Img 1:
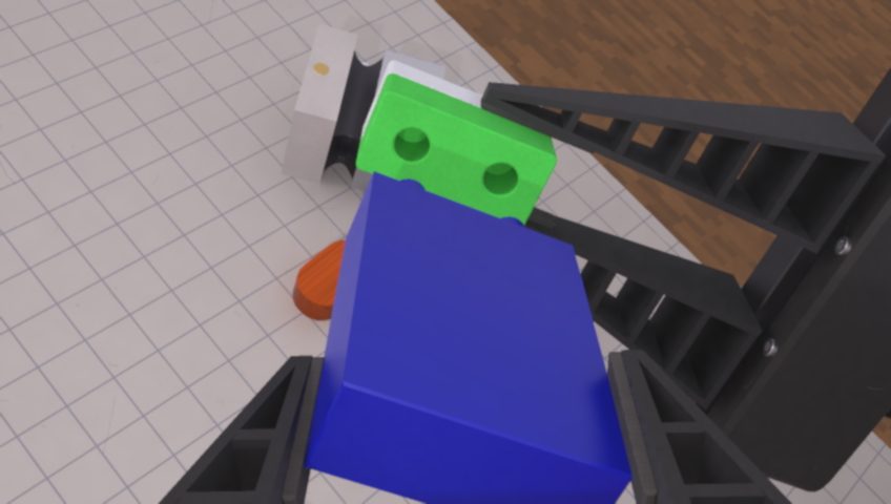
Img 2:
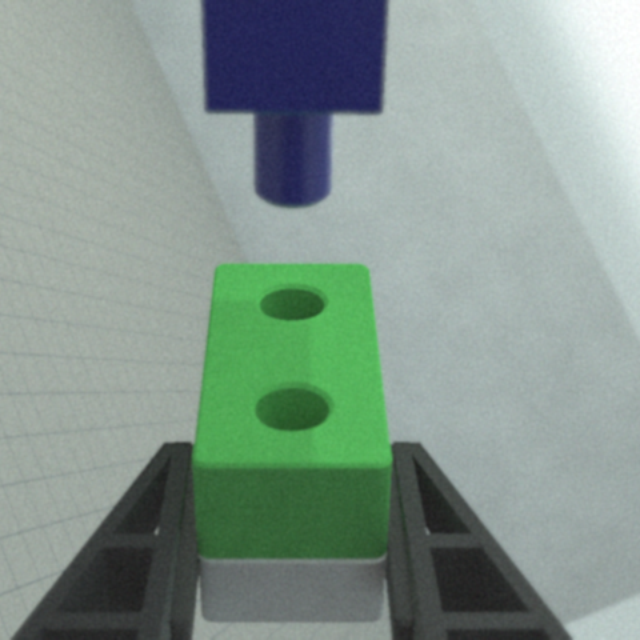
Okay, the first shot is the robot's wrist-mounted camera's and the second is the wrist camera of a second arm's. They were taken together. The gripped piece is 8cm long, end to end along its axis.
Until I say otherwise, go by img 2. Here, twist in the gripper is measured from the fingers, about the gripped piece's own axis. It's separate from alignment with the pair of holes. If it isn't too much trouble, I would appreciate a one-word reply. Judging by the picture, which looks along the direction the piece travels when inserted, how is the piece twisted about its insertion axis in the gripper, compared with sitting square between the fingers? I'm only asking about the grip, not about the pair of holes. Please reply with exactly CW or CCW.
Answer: CW

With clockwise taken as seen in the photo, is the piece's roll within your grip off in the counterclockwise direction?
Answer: No
